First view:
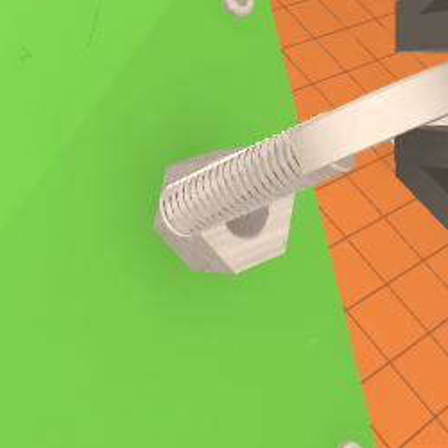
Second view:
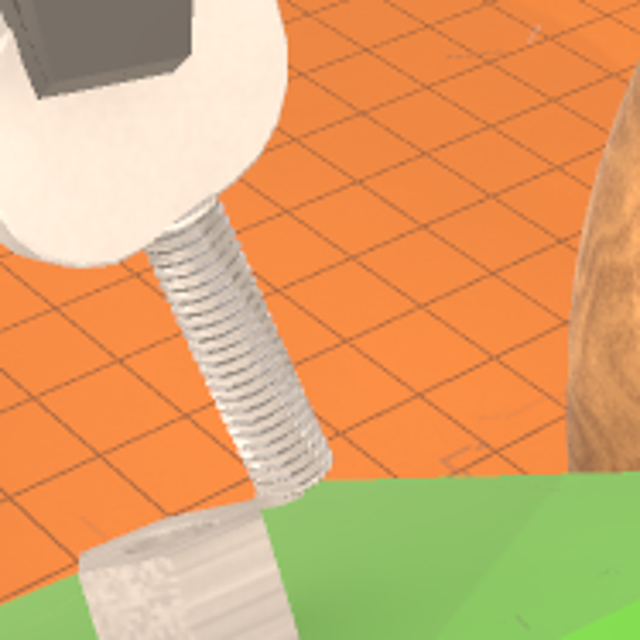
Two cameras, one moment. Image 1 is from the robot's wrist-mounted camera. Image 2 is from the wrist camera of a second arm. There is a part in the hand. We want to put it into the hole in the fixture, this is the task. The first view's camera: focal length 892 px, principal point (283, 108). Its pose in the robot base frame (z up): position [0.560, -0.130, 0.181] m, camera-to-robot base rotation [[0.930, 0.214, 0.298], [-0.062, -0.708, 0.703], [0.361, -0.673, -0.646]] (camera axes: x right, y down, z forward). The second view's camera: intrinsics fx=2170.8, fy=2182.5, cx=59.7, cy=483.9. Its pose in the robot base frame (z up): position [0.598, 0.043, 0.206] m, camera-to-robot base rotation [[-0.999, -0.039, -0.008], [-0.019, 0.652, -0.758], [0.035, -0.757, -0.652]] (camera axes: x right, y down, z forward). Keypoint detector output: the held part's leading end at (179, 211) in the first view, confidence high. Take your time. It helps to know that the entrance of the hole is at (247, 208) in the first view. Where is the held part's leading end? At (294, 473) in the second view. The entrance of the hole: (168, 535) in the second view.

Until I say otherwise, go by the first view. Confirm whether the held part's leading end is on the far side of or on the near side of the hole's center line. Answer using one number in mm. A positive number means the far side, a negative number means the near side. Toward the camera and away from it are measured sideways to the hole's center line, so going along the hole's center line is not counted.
-9.8
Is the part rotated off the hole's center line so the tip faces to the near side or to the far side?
Near side
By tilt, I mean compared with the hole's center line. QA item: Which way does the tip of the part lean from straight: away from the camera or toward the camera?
The tip leans 12° toward the camera.
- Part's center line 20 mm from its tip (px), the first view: (326, 145)
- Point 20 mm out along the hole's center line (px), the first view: (373, 204)
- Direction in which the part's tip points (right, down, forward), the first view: [-0.74, 0.37, 0.56]
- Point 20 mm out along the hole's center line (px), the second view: (80, 252)
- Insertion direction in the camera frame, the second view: [0.30, 0.94, 0.14]
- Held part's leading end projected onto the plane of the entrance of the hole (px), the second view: (299, 488)
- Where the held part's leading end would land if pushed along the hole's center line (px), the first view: (173, 211)
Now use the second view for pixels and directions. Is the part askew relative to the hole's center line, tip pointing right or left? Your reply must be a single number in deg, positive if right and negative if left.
+7
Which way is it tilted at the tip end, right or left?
right
